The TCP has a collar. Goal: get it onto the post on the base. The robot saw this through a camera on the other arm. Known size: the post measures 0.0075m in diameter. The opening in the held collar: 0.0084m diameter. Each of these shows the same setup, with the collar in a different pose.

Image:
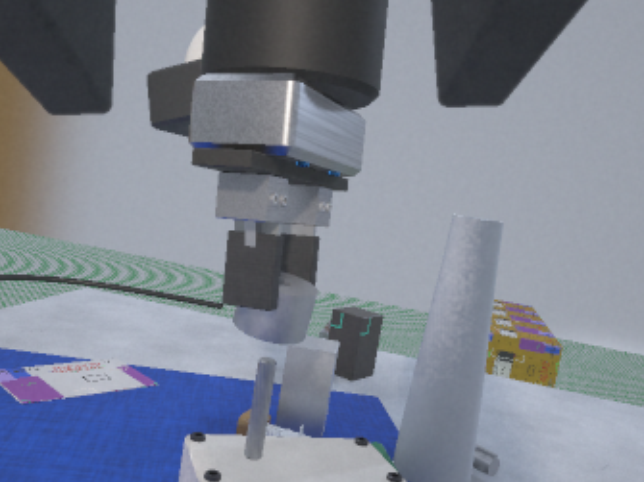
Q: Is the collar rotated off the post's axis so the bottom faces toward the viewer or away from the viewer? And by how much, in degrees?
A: 7° away

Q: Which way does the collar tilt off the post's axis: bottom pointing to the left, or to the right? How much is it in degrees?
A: 6° left
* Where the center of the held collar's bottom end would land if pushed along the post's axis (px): (264, 359)
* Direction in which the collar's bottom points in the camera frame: [-0.25, 0.94, 0.22]
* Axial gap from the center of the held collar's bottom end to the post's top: 12.9 mm

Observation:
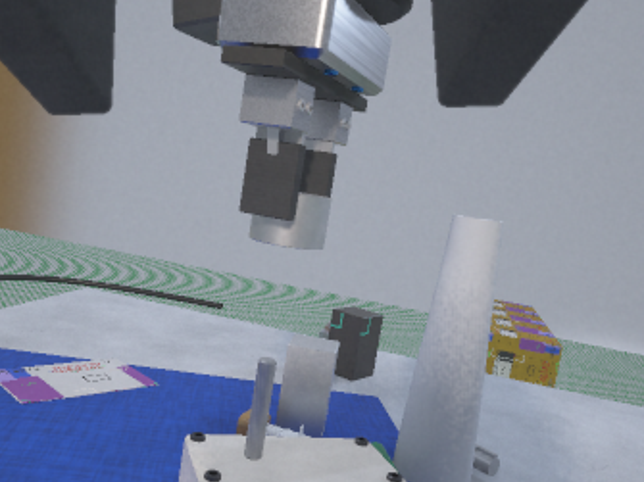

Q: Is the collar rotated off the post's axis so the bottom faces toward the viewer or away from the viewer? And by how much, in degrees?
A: 0°

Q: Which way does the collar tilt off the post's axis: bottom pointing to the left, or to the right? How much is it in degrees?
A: 0°
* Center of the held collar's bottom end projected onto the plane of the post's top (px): (267, 359)
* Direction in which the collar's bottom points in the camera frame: [-0.15, 0.98, 0.11]
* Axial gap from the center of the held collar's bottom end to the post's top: 48.4 mm

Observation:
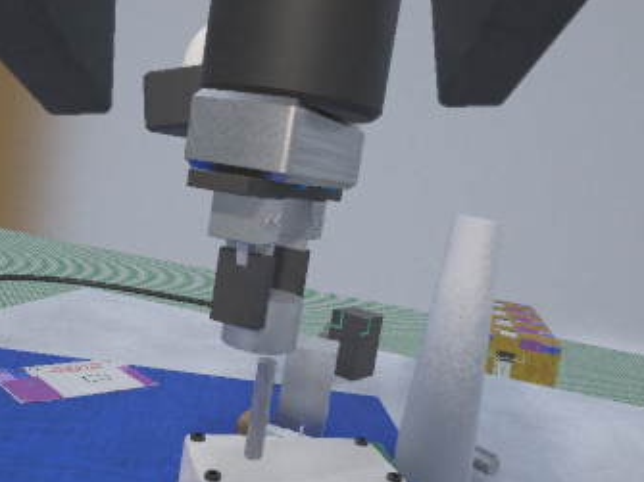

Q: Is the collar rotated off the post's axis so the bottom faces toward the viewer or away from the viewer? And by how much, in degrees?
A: 0°

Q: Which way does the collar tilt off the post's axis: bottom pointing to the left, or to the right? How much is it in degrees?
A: 0°
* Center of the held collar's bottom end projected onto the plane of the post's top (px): (255, 359)
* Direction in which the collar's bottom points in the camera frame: [-0.15, 0.98, 0.11]
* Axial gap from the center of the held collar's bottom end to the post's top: 6.9 mm

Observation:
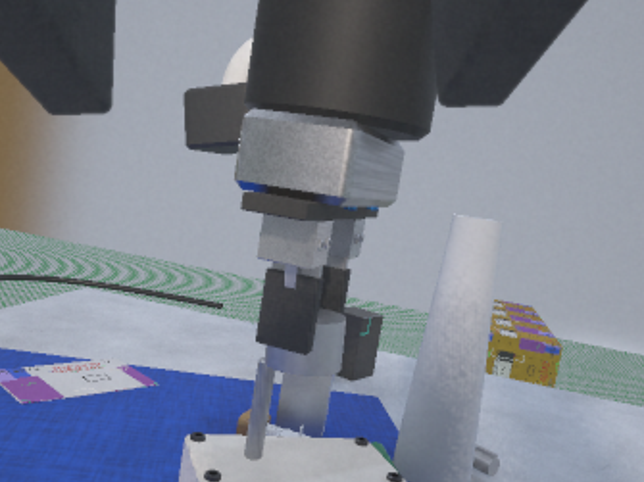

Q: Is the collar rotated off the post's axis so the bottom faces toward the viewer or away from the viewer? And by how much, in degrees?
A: 0°

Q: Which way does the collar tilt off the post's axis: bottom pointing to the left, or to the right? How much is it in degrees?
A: 4° right
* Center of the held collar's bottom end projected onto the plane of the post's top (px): (301, 370)
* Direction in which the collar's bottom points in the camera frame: [-0.09, 0.99, 0.11]
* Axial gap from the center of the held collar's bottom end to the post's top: 2.4 mm

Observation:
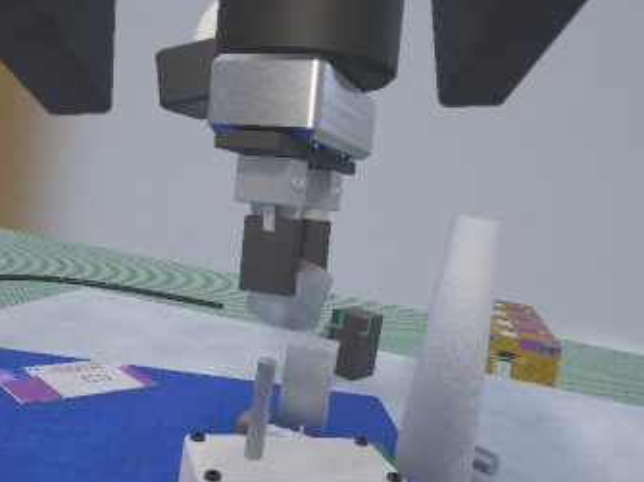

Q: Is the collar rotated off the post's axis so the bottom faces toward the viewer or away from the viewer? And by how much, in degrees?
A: 8° away

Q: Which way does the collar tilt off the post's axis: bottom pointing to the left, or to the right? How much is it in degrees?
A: 9° left
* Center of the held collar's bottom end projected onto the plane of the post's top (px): (273, 362)
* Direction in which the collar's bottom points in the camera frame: [-0.30, 0.92, 0.24]
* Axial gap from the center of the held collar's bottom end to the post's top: 20.2 mm

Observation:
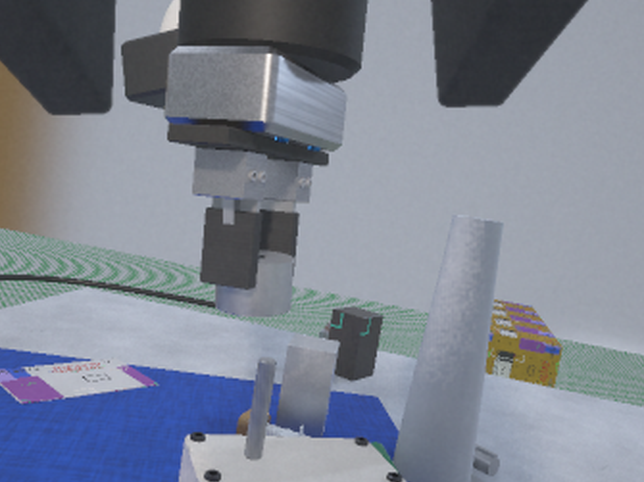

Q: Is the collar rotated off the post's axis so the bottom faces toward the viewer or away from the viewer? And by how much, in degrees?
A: 3° away

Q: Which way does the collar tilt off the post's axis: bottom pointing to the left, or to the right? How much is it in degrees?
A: 6° right
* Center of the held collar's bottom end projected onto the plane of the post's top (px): (245, 358)
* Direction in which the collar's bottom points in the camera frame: [-0.05, 0.99, 0.16]
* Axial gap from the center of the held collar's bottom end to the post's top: 21.4 mm

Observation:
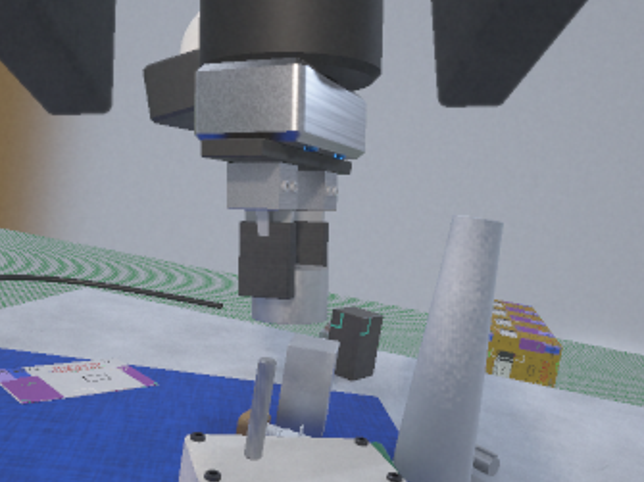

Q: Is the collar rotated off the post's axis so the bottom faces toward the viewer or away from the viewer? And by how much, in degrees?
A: 3° toward

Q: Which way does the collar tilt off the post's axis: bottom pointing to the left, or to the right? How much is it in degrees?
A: 8° right
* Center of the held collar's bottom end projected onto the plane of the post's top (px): (282, 364)
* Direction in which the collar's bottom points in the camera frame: [-0.02, 1.00, 0.05]
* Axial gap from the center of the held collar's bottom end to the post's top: 19.2 mm

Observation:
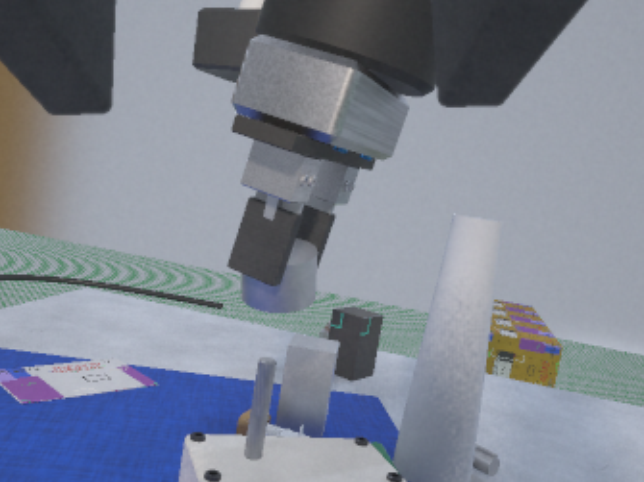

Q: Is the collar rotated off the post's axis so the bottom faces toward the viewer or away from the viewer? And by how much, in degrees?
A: 16° away

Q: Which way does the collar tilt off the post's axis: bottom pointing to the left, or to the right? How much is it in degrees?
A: 7° right
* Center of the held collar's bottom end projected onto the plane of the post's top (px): (268, 357)
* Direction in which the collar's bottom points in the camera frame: [-0.02, 0.93, 0.37]
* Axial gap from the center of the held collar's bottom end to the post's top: 26.0 mm
